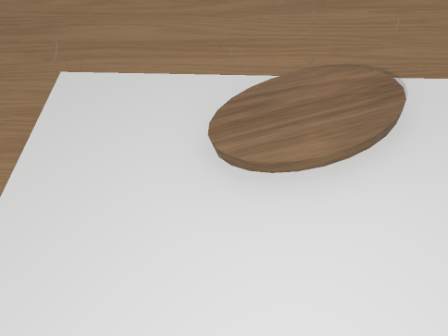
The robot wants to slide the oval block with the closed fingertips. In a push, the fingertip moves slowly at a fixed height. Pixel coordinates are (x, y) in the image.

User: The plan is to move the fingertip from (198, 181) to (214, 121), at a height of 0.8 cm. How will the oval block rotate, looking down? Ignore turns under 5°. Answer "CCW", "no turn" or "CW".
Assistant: CW
